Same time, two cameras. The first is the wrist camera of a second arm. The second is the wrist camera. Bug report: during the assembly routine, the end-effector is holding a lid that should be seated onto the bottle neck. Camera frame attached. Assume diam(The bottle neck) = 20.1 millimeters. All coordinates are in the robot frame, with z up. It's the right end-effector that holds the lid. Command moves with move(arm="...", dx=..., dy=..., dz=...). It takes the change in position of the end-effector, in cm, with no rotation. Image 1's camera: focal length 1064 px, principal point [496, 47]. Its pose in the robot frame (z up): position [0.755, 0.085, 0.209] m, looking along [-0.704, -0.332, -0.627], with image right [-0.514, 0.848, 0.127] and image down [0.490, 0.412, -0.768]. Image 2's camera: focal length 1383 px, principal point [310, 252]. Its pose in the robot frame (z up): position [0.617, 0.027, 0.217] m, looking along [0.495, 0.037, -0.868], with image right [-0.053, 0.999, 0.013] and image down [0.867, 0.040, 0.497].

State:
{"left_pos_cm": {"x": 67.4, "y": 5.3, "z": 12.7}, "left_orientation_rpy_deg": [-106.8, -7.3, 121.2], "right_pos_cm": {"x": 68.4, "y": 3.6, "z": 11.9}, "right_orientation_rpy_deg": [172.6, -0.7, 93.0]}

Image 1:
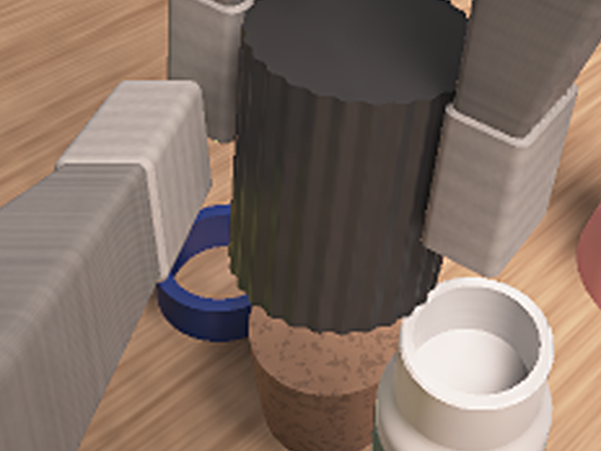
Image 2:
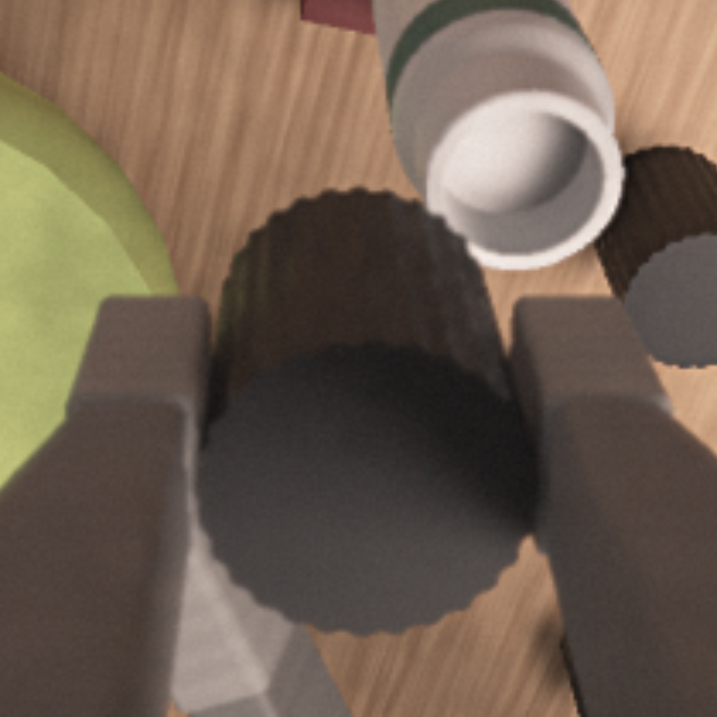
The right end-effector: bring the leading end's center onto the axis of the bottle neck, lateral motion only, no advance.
move(arm="right", dx=-0.8, dy=1.7, dz=0.0)

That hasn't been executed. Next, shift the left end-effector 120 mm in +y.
move(arm="left", dx=0.0, dy=12.0, dz=0.0)
